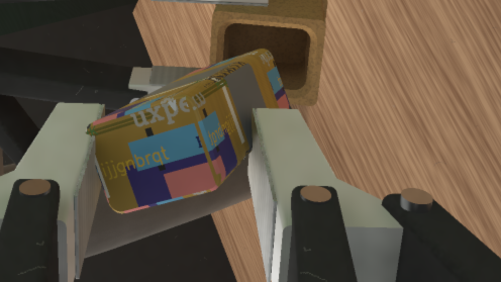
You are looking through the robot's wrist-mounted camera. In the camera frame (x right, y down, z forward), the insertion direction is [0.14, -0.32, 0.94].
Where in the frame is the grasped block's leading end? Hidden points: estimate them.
(239,91)

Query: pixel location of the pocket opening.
(265,59)

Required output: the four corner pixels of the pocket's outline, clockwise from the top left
(224,24), (311,31), (305,93), (220,85)

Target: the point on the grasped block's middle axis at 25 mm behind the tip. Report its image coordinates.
(207,114)

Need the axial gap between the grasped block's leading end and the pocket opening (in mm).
24.6

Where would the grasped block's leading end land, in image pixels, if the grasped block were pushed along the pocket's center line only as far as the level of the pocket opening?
(246,56)

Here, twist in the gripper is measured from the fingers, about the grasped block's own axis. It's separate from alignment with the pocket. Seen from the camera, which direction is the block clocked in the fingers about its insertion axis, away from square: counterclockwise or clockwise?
counterclockwise

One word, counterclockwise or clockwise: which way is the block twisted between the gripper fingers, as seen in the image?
counterclockwise

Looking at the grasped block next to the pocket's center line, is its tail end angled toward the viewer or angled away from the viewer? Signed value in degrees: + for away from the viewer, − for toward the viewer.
-10

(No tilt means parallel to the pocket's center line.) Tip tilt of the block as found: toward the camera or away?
As found, the tip is tilted 10° away from the camera.

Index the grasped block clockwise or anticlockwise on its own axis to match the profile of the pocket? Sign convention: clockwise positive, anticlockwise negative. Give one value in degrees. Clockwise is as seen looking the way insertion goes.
27

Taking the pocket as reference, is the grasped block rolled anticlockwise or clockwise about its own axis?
anticlockwise

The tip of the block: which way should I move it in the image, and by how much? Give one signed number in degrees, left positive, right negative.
13°

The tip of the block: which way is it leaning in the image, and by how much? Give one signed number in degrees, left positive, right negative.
-13°
